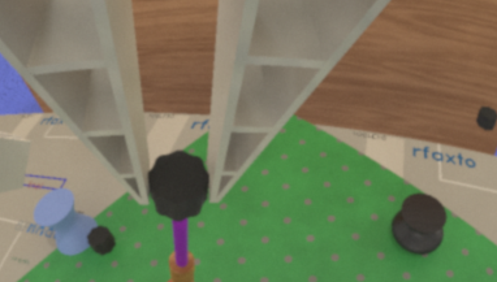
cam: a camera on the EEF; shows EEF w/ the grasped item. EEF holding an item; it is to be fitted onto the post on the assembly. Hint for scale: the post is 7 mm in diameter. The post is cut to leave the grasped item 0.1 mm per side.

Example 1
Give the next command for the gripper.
It's lined up and straight, so guide it straight on.
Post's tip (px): (180, 221)
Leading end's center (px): (179, 196)
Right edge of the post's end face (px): (188, 221)
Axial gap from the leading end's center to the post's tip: 24.2 mm
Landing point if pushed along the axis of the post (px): (180, 221)
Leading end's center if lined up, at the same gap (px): (179, 196)
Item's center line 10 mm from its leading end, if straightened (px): (178, 183)
